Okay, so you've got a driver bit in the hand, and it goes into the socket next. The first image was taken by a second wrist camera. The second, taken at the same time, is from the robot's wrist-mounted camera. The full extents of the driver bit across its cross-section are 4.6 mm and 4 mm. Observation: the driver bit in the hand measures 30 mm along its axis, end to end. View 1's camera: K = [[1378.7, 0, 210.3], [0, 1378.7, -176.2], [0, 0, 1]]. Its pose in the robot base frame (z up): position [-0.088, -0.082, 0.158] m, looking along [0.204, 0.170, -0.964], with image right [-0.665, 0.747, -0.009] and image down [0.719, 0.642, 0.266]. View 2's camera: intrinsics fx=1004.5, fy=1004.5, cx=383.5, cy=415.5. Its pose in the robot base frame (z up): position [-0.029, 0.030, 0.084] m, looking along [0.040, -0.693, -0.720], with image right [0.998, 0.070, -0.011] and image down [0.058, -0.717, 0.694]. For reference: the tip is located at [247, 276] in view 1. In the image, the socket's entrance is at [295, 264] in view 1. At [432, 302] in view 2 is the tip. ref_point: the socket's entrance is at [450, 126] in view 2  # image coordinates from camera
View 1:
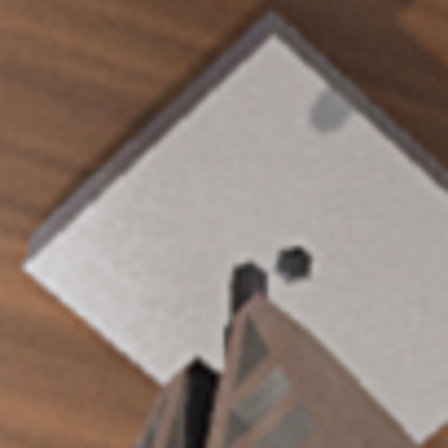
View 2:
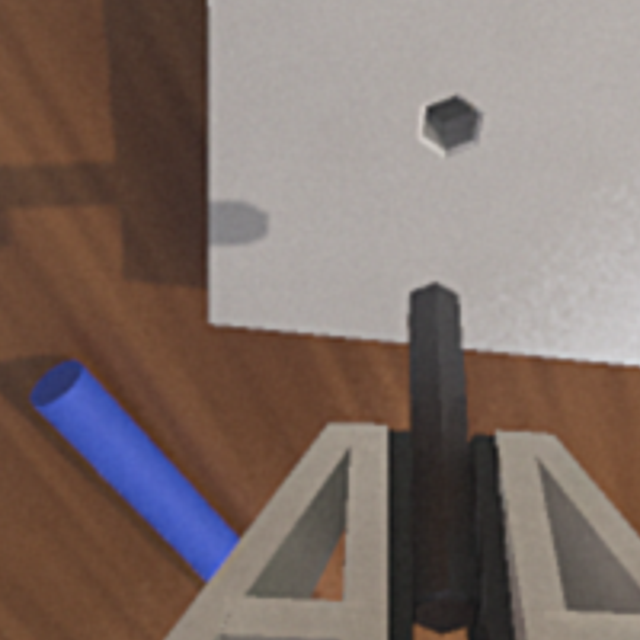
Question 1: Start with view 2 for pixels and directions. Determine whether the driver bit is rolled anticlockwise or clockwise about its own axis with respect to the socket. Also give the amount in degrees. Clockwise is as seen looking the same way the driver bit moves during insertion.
3.3° anticlockwise
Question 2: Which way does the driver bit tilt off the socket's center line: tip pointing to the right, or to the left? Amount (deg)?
0.0°
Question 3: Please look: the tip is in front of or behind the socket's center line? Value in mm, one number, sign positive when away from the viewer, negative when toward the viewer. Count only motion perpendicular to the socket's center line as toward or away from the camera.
8.6
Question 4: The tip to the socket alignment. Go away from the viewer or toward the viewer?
toward
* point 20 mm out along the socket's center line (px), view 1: [304, 369]
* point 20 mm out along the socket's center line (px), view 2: [460, 267]
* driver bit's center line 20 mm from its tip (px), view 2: [440, 488]
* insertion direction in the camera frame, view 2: [0.01, -0.69, 0.72]
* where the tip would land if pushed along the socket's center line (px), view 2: [429, 216]
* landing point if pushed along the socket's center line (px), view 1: [246, 217]
